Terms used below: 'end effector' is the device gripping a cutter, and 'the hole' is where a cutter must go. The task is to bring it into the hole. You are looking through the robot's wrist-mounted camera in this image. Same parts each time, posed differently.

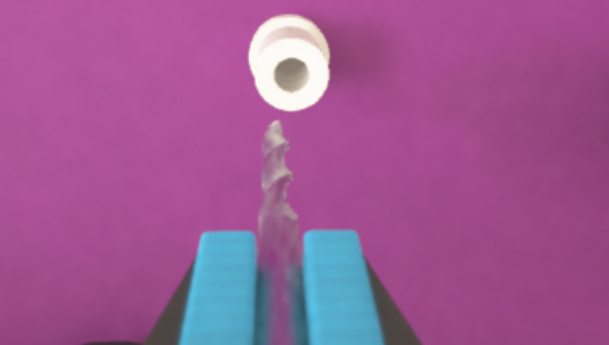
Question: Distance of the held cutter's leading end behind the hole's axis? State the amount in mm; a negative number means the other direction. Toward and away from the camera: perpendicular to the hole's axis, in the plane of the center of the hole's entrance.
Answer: +11

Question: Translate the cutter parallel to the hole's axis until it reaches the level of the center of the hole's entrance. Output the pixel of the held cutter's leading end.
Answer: (276, 125)

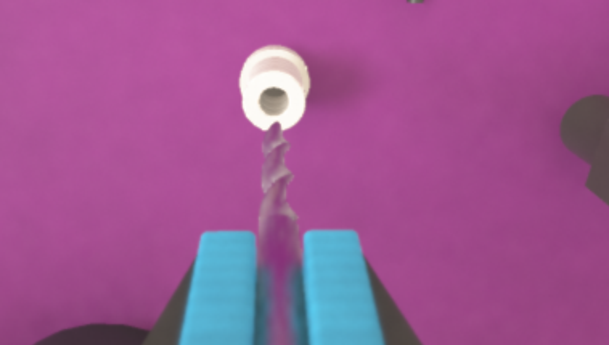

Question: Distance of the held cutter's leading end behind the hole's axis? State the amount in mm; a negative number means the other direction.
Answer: 0

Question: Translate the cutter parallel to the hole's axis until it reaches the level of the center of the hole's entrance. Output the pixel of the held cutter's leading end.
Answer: (276, 101)

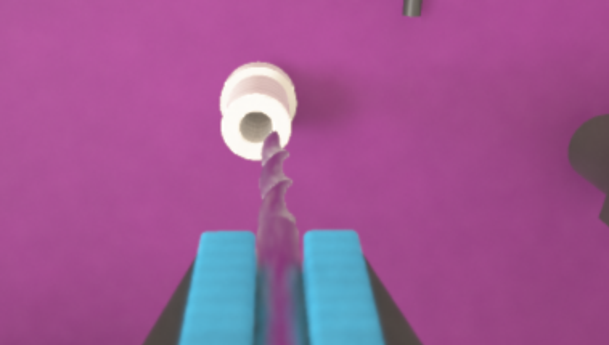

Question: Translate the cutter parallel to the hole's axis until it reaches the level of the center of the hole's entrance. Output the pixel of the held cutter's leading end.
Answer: (274, 128)
